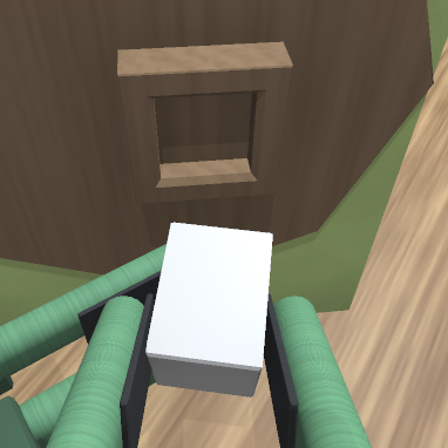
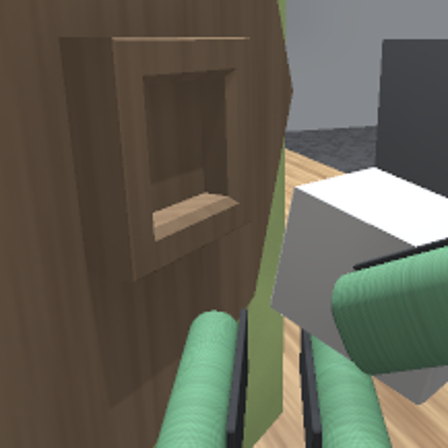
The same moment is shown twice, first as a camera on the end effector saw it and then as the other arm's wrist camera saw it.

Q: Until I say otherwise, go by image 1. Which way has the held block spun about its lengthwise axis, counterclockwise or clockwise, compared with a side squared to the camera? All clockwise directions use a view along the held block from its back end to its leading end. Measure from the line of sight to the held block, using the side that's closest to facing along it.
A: counterclockwise
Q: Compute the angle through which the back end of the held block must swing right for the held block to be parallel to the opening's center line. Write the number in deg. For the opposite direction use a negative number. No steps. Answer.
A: 15
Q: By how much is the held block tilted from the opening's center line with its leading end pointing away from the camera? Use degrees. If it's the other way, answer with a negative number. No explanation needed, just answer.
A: -10
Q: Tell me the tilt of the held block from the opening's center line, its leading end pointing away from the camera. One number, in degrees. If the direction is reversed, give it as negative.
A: -10
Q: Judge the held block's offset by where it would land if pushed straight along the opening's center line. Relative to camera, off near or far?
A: Far
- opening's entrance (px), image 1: [206, 142]
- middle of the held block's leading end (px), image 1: [221, 251]
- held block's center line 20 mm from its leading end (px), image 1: [211, 318]
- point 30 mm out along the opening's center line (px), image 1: [218, 214]
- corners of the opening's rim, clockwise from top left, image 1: [153, 102], [258, 96], [251, 176], [161, 182]
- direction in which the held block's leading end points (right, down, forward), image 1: [0.13, -0.85, 0.51]
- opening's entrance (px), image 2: [198, 149]
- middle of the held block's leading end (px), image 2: [321, 233]
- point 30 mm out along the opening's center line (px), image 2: [323, 163]
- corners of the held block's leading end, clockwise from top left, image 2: [293, 188], [368, 169], [342, 269], [270, 301]
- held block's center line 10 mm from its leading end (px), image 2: [360, 254]
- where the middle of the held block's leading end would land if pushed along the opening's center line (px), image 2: [203, 213]
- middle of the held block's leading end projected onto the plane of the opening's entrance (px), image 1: [209, 180]
